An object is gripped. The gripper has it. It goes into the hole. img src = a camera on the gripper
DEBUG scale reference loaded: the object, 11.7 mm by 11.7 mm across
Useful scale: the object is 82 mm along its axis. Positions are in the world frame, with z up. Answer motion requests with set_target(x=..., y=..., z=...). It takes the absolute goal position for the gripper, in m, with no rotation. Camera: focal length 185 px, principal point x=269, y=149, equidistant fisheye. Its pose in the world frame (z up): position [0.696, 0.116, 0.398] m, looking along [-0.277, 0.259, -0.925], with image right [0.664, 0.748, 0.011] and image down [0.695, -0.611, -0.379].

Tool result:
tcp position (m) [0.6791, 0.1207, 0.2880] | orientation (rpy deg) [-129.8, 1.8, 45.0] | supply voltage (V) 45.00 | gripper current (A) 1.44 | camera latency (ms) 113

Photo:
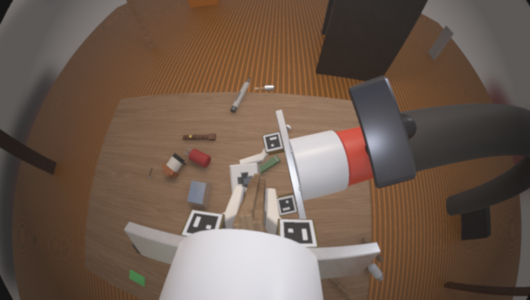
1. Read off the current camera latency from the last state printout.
113 ms

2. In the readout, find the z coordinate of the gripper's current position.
0.2880

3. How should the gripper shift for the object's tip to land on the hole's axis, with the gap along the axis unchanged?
set_target(x=0.6719, y=0.1123, z=0.2877)
